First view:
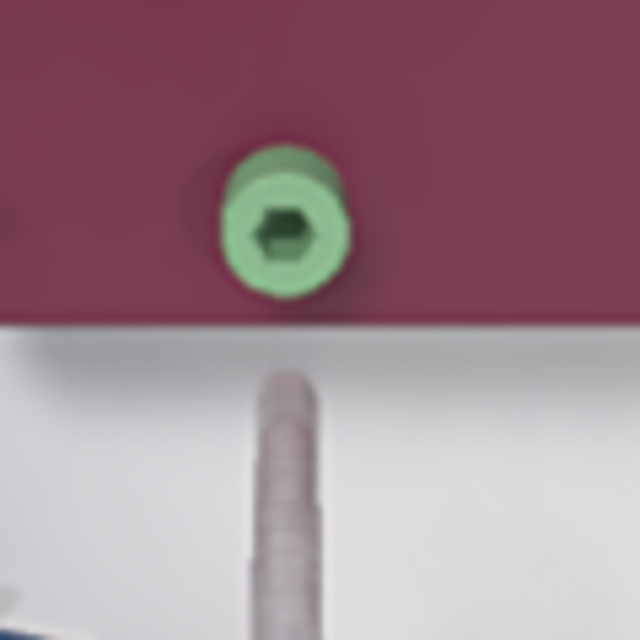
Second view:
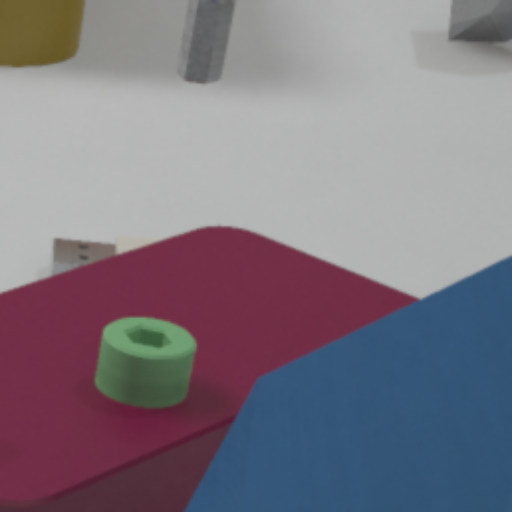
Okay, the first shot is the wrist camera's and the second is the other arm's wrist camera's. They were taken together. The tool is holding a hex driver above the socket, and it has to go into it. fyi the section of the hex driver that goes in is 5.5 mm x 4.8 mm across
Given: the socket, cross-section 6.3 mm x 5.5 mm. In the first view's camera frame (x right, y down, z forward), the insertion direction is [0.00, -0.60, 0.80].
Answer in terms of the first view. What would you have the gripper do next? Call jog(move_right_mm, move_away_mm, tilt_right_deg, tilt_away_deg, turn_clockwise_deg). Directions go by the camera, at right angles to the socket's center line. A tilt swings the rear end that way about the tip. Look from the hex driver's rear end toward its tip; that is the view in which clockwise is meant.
jog(-0.2, 0.1, 0, 0, 0)

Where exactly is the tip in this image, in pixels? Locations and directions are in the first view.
(287, 396)

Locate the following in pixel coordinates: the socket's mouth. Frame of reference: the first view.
(285, 237)

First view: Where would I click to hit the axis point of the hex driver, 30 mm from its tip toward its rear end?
(286, 570)

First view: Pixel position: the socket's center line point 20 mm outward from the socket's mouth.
(285, 322)

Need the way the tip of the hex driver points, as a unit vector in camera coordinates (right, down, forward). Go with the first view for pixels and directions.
[0.00, -0.60, 0.80]

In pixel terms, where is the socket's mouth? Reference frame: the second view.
(150, 336)

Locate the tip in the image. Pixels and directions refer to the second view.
(198, 78)

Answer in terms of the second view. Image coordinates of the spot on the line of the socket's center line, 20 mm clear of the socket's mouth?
(175, 195)

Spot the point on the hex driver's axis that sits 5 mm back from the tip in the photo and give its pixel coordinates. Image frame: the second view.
(205, 38)

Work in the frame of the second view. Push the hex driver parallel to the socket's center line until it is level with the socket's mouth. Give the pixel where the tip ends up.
(150, 335)

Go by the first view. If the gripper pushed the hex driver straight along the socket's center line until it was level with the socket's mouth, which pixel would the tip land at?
(287, 236)

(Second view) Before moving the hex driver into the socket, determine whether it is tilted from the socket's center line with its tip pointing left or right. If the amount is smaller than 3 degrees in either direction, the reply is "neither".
neither
